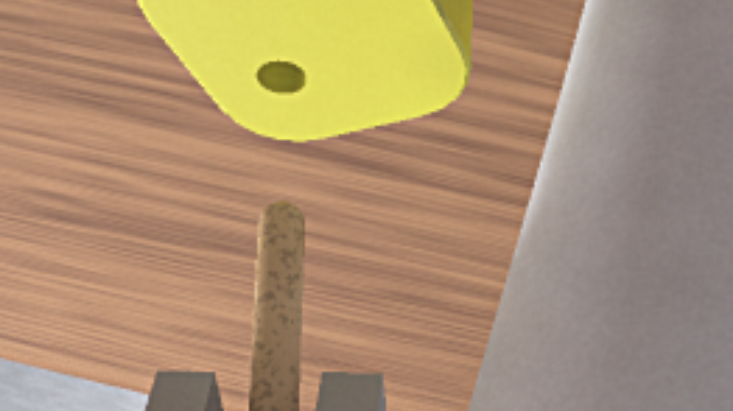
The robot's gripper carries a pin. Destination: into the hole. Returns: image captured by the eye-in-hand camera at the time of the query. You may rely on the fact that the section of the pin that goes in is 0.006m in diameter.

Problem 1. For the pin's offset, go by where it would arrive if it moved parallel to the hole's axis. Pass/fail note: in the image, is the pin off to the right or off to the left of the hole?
Off to the right
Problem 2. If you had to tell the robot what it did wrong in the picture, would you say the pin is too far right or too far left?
I'd say it's too far right.
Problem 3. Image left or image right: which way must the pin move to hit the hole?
Image left
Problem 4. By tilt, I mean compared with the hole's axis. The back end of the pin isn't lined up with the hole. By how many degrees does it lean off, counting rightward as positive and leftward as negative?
+3°
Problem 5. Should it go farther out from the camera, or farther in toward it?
Farther in toward the camera, 2.5 mm.
